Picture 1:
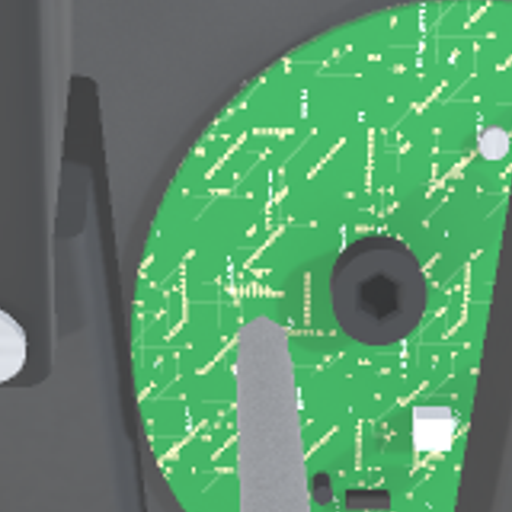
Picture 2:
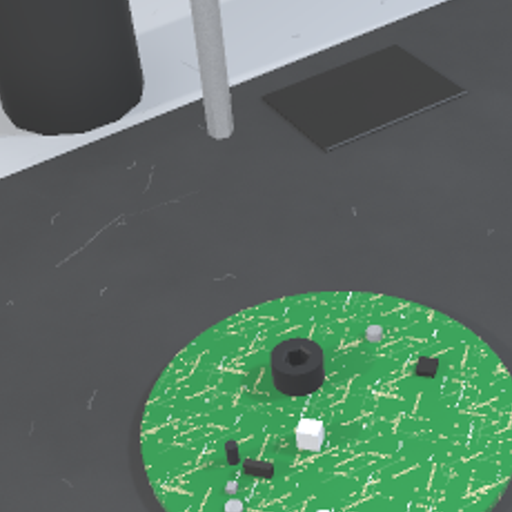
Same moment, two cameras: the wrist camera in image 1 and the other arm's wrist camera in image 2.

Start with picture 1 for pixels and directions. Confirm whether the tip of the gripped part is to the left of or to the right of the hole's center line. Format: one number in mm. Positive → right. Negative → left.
-21.7
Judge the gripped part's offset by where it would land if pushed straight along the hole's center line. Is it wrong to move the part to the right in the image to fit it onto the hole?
No
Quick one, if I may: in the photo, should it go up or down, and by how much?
Down, 14.2 mm
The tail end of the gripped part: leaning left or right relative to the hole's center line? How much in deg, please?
1° right
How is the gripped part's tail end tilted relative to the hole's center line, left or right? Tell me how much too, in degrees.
1° right
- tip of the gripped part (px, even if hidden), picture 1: [262, 341]
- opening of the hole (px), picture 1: [379, 298]
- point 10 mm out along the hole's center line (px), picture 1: [383, 315]
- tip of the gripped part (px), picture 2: [221, 133]
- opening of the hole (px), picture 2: [296, 355]
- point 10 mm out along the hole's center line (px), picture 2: [294, 332]
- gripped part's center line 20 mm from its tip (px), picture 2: [212, 67]
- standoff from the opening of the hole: 69.4 mm
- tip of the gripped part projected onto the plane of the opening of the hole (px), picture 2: [247, 317]
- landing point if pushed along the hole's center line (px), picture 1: [260, 216]
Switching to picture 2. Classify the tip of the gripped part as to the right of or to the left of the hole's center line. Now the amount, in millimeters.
14.6 mm left
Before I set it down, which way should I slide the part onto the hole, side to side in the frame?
Right
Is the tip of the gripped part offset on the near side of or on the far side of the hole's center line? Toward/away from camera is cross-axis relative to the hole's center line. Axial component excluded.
far side
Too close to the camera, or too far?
Too far.
